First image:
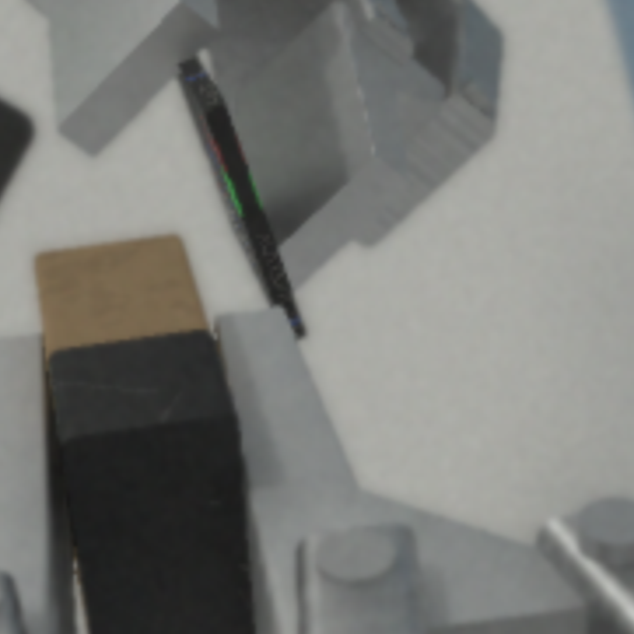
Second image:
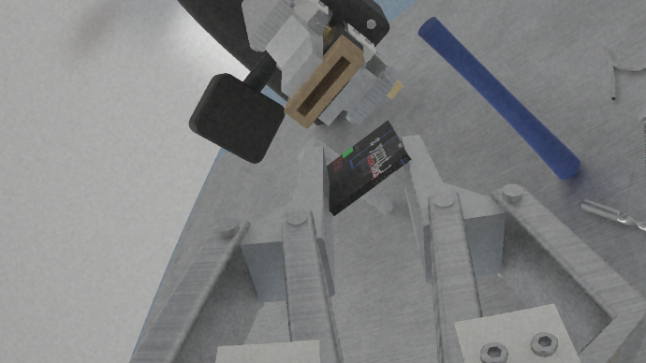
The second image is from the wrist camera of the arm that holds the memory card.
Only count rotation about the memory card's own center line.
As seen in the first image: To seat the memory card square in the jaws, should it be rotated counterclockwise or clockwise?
counterclockwise

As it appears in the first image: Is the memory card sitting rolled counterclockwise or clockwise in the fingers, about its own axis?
clockwise

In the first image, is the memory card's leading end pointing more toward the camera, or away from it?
toward

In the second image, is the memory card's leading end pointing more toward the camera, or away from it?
away

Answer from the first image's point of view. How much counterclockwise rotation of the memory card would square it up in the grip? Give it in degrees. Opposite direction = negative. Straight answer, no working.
30
